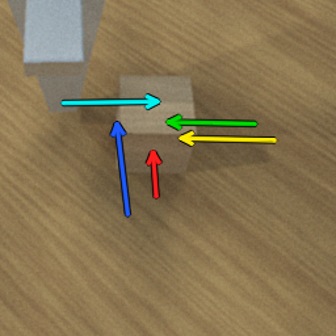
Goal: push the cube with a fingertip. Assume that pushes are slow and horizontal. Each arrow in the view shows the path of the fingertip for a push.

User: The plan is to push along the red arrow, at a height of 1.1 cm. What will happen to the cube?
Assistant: It slides along with almost no turn.
